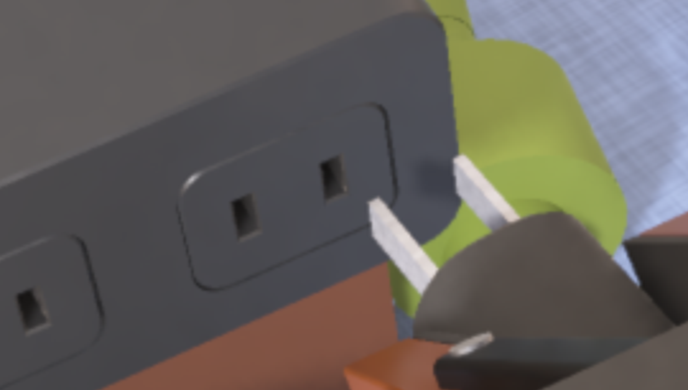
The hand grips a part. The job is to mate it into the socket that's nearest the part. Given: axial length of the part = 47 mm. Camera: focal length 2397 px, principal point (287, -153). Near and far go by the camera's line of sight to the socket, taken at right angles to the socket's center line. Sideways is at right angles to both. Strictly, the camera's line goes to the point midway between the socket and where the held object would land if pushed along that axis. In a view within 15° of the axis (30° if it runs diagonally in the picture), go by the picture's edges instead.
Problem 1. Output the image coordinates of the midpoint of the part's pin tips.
(417, 193)

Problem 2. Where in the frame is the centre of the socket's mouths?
(290, 198)

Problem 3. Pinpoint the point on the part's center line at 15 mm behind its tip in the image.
(481, 268)

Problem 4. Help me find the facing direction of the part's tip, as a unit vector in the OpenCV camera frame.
[-0.49, -0.52, 0.70]

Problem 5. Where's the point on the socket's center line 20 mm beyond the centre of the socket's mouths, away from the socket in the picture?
(357, 306)

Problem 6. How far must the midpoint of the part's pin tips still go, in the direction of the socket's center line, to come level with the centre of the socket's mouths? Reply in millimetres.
10 mm

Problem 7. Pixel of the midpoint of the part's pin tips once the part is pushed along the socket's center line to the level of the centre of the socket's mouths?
(381, 140)

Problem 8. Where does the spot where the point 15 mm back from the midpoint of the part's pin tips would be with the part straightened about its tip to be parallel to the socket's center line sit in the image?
(472, 274)

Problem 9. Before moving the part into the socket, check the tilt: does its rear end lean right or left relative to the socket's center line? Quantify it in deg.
5.2° right

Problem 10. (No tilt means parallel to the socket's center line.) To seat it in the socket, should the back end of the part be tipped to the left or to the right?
left

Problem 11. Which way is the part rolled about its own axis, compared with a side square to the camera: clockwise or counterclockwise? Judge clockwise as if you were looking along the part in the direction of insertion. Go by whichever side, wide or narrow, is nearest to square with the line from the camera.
clockwise
